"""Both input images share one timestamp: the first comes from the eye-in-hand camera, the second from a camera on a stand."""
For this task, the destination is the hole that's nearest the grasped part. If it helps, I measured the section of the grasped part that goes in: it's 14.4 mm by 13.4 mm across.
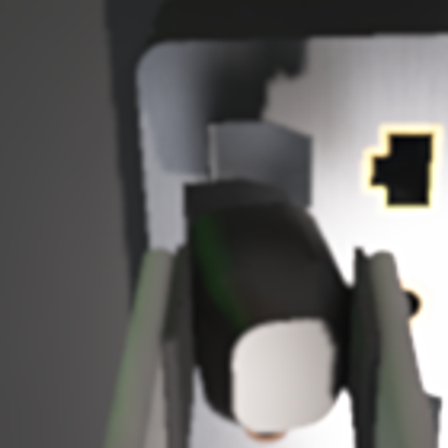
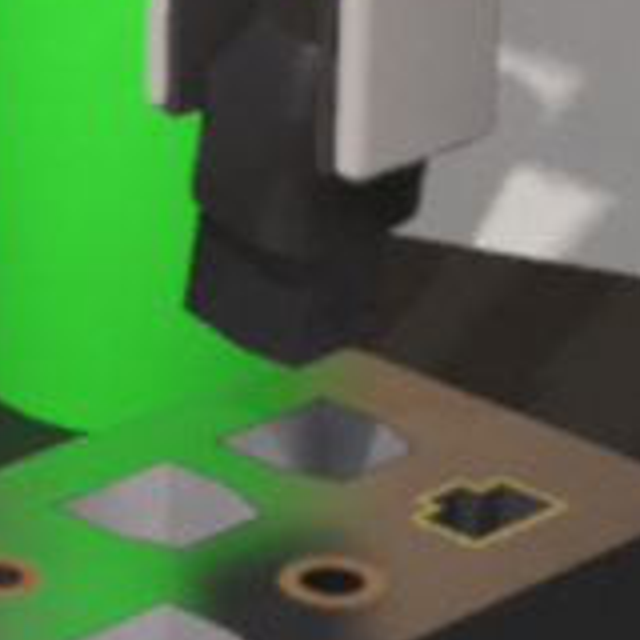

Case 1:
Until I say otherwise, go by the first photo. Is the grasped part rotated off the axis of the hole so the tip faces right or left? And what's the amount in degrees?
Left, 12°
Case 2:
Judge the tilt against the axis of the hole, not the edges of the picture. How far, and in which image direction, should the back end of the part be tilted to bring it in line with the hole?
12° to the left
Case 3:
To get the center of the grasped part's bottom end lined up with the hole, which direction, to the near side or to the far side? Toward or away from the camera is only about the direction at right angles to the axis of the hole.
Near side
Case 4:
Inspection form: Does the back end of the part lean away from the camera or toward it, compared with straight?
The back end leans 2° away from the camera.
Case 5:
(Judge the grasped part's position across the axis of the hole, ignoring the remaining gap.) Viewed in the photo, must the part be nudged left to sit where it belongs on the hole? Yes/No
No
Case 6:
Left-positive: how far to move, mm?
-3.4 mm
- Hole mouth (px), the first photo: (260, 173)
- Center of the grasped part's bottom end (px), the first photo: (233, 226)
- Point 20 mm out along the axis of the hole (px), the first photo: (259, 238)
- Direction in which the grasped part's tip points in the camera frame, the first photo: [-0.16, -0.49, 0.86]
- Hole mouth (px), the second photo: (323, 442)
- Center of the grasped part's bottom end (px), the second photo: (283, 322)
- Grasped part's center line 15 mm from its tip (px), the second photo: (306, 187)
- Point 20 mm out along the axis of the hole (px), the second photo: (330, 246)
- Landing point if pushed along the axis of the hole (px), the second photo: (279, 437)
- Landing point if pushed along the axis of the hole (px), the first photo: (236, 189)
